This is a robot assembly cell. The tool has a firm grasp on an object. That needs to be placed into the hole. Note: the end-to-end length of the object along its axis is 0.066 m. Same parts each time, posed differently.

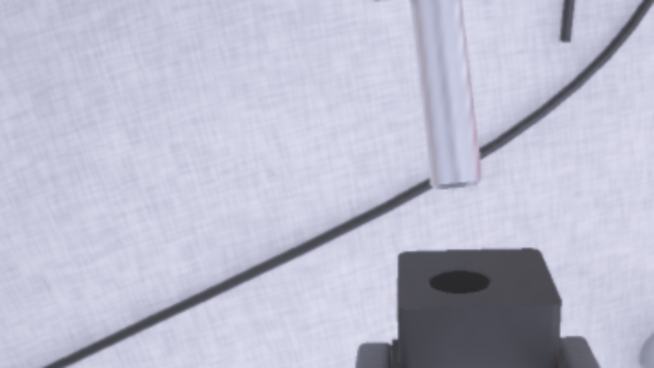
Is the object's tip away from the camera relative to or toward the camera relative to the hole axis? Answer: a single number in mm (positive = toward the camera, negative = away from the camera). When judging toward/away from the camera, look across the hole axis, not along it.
-4.6
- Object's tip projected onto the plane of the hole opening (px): (457, 271)

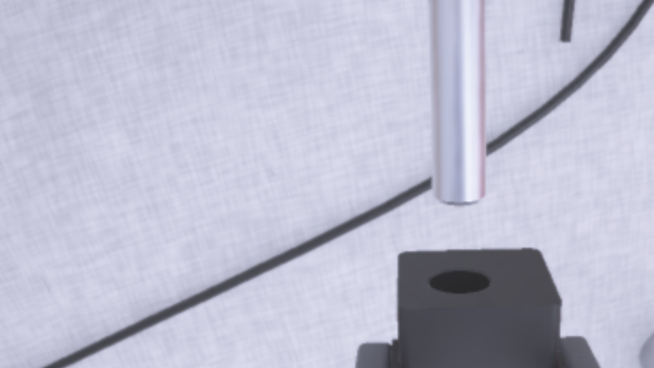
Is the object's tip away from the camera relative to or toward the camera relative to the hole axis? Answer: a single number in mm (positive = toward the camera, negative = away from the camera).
0.0
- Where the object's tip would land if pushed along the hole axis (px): (459, 280)

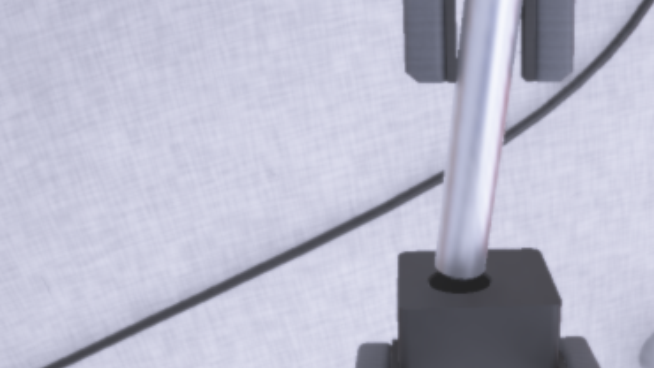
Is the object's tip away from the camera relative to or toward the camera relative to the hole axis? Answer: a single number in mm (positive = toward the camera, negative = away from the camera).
-2.6
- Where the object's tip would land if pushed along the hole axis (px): (459, 275)

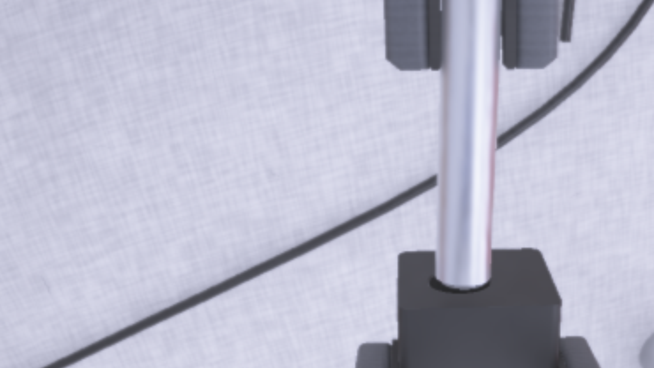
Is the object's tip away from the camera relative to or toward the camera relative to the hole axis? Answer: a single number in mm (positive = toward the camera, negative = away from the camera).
10.0
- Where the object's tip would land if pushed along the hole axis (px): (462, 300)

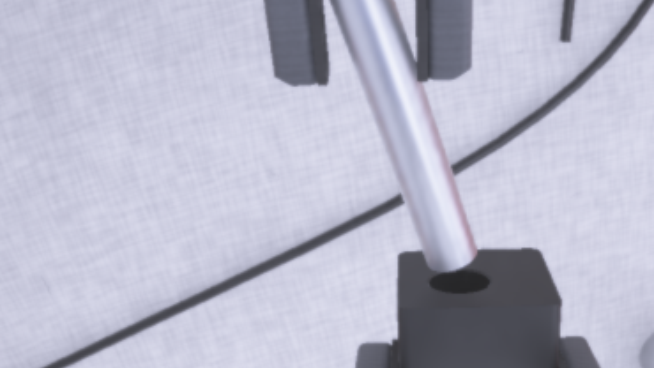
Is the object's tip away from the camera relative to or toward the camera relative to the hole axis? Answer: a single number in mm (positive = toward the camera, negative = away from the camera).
1.9
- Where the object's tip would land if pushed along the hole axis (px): (453, 284)
